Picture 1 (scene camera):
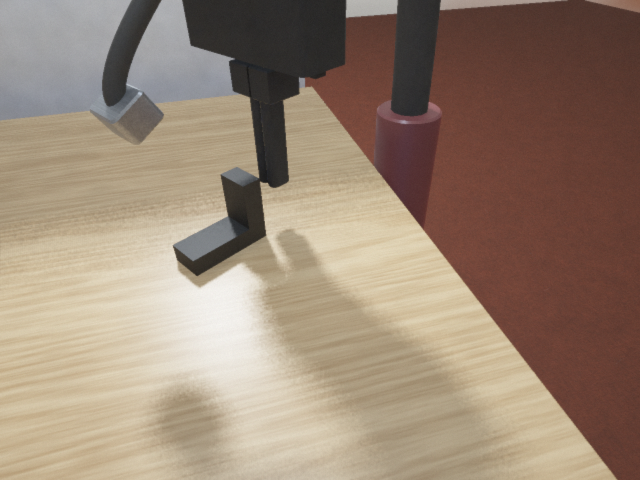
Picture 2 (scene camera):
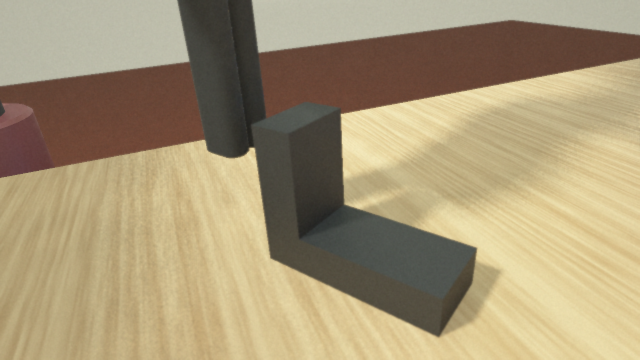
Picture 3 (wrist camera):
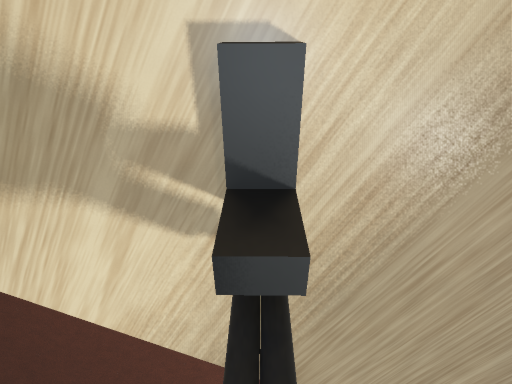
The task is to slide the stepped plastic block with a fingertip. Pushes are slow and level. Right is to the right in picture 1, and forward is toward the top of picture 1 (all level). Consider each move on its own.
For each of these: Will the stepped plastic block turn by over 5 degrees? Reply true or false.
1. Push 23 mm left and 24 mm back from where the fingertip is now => false
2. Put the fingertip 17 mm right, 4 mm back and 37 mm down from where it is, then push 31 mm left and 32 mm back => true
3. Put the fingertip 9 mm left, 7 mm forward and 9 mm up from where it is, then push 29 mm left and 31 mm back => true
